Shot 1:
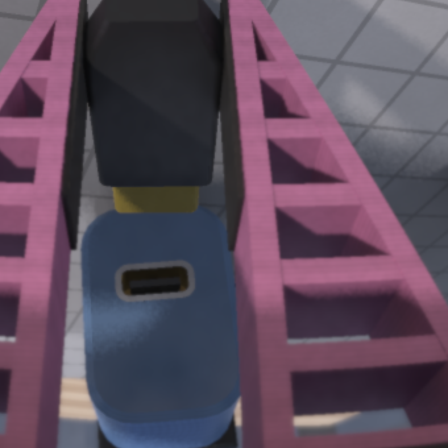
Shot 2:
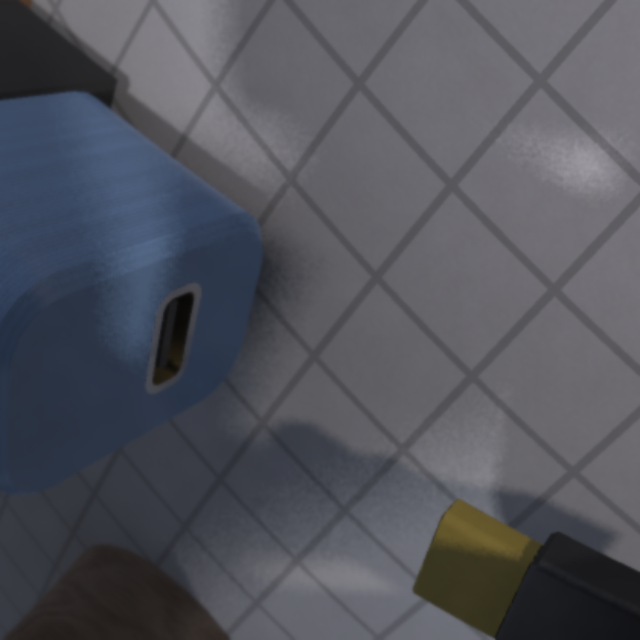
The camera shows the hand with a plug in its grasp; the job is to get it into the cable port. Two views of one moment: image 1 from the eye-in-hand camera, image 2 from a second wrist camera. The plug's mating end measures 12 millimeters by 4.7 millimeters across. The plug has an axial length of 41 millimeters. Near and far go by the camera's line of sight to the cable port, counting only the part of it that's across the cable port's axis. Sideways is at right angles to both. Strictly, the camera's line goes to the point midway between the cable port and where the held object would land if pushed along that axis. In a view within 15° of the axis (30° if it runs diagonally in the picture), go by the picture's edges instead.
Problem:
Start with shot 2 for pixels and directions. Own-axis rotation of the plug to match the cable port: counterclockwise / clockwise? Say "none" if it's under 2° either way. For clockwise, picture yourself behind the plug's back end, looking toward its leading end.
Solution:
counterclockwise
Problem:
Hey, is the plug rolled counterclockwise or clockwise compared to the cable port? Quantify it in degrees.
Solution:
4.9° clockwise
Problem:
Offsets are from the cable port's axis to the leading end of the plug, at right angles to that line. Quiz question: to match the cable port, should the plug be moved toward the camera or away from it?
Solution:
Away from it
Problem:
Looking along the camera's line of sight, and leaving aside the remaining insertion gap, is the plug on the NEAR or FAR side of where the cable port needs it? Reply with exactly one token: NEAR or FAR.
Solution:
NEAR
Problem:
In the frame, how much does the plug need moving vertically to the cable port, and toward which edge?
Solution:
2.4 mm, toward the top edge
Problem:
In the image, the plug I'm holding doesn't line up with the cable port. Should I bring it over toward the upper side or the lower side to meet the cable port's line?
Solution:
upper
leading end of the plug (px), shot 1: [156, 199]
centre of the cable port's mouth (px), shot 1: [155, 281]
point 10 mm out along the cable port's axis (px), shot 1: [154, 259]
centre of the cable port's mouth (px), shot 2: [172, 339]
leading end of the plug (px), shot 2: [434, 545]
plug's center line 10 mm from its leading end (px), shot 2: [520, 594]
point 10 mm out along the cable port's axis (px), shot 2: [234, 387]
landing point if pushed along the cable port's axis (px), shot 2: [154, 349]
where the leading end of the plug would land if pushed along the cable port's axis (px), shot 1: [158, 295]
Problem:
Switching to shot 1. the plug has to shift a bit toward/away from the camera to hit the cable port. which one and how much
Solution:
away, 3.1 mm
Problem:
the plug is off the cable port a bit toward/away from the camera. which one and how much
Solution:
toward, 3.1 mm
